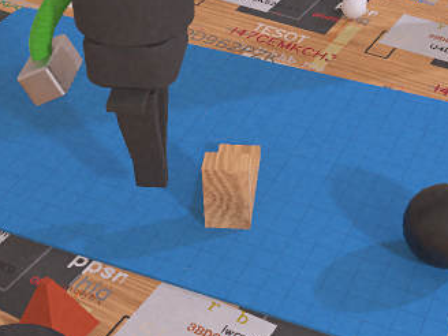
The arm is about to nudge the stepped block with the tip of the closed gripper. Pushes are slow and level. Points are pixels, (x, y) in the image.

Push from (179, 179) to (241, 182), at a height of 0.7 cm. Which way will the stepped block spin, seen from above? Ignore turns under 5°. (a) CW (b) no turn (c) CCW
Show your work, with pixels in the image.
In the image, it goes mostly right.
The center of mass is at (231, 185). Projected to the push's height, it's at (231, 197).
The push's line passes above the center of mass.
Pushing right, above the center of mass, turns it clockwise.
Answer: a
